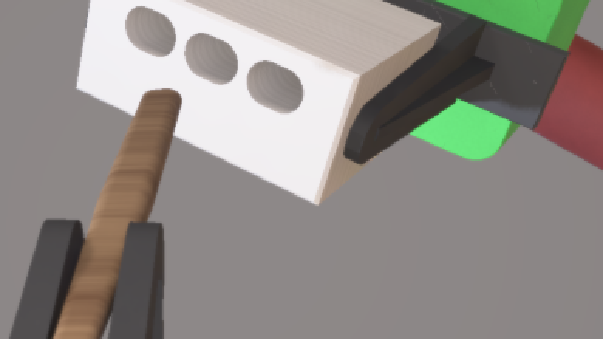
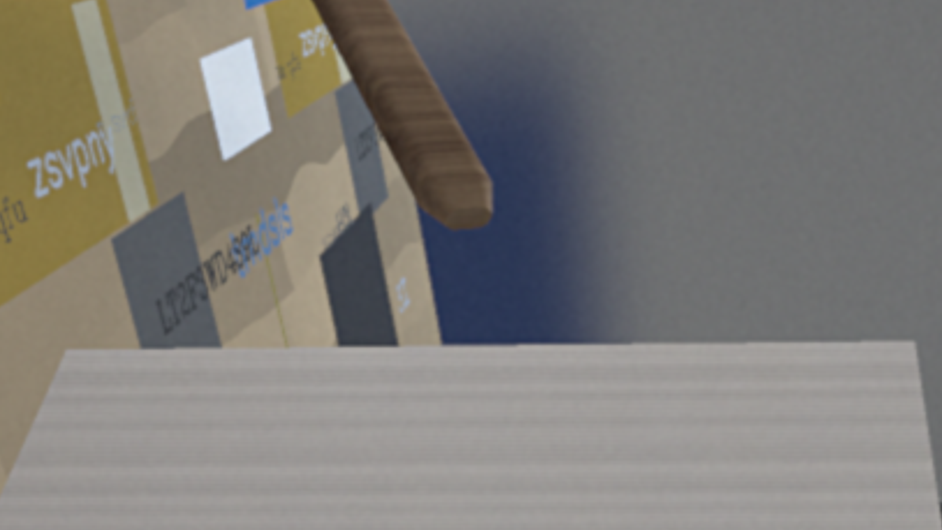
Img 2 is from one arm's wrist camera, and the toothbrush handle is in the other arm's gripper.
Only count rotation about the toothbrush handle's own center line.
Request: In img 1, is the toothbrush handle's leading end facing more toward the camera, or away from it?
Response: Away

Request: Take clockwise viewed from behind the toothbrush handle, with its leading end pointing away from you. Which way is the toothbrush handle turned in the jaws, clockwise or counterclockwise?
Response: Counterclockwise

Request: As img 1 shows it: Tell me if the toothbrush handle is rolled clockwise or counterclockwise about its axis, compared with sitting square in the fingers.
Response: Counterclockwise

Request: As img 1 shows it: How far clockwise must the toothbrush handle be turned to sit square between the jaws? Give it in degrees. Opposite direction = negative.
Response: +3.4

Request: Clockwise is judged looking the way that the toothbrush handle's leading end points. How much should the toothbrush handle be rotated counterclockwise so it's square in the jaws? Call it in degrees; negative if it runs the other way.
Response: -3.4
